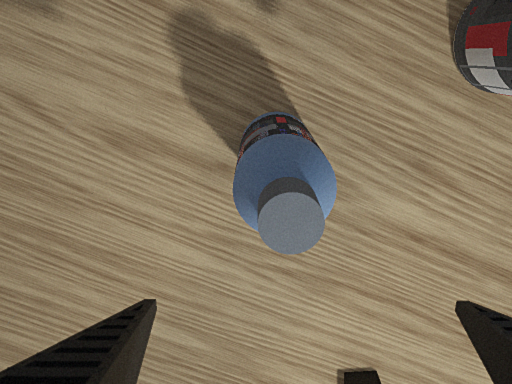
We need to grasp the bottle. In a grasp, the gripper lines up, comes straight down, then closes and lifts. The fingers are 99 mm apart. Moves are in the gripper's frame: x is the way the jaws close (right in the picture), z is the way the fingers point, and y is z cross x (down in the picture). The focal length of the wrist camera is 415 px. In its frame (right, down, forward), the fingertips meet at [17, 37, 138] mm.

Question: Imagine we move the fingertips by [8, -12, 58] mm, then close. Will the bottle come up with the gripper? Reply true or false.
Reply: true

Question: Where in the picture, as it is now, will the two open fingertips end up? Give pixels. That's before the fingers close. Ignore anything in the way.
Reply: [201, 208] and [419, 208]

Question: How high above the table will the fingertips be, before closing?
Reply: 132 mm
